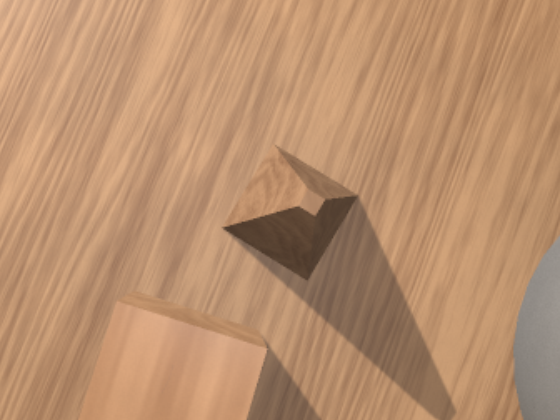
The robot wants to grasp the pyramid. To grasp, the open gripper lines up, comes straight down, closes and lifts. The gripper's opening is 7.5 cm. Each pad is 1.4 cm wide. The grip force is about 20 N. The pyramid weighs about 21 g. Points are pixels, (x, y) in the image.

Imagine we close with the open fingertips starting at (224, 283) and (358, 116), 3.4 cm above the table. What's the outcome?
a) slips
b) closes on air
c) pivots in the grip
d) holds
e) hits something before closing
d
